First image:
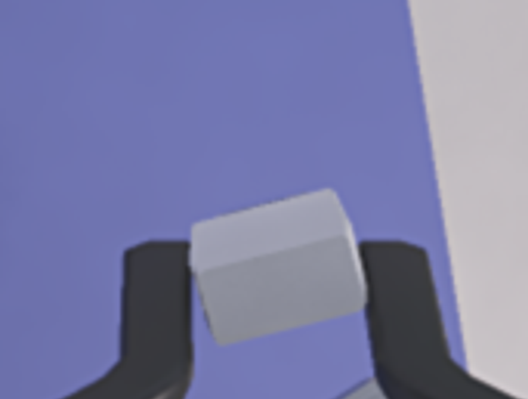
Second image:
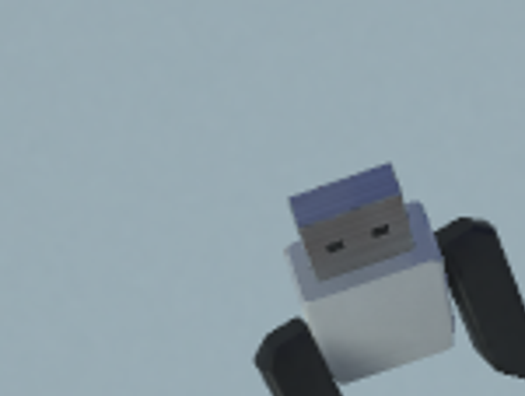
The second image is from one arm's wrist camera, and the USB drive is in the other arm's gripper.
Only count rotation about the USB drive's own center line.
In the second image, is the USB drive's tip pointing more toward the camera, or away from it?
toward
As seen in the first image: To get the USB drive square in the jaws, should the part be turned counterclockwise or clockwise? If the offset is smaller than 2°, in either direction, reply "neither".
clockwise
